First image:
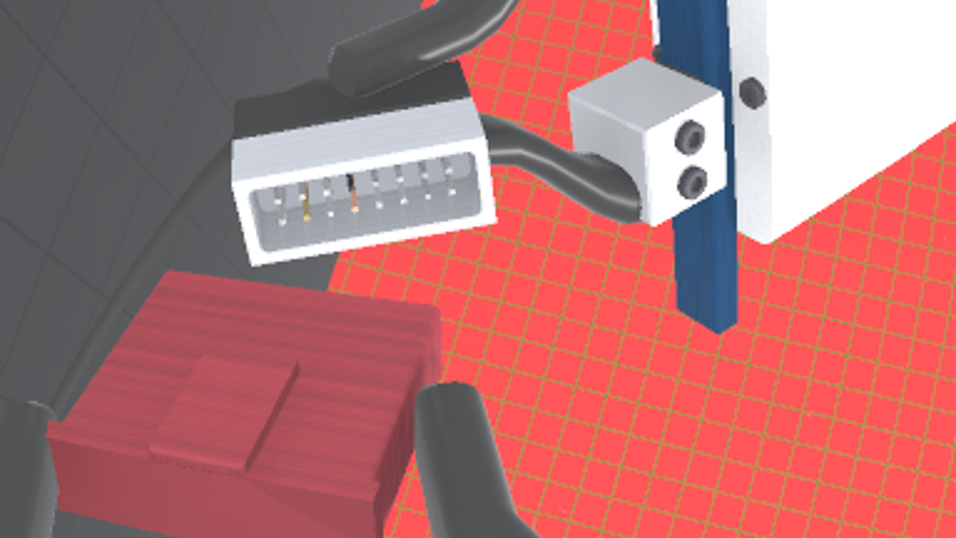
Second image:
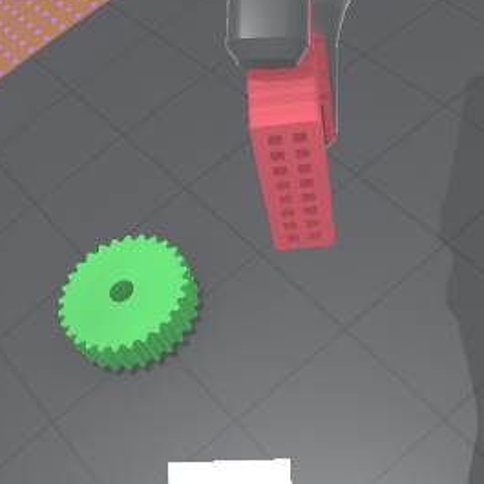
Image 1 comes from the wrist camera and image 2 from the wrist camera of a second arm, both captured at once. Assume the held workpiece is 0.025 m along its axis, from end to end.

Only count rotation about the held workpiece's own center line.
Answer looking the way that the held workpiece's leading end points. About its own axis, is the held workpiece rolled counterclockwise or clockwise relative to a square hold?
counterclockwise

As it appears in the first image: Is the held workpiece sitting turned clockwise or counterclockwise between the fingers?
counterclockwise
